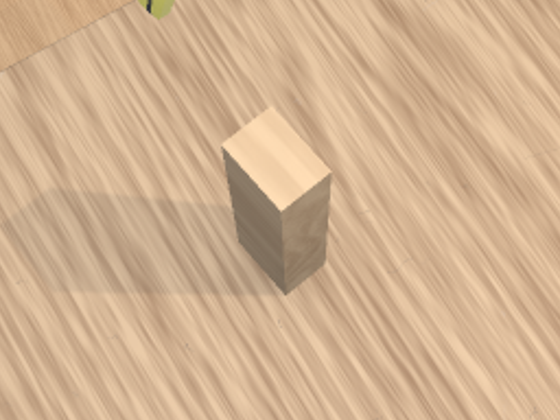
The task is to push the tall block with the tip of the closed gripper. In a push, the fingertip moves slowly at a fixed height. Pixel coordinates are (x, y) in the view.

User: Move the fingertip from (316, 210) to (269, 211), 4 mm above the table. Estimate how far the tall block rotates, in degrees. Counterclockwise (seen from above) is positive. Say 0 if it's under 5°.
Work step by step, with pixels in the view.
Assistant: In the view, it goes mostly left.
The center of mass is at (279, 211). Projected to the push's height, it's at (281, 250).
The push's line passes above the center of mass.
Pushing left, above the center of mass, turns it counterclockwise.
Answer: 16
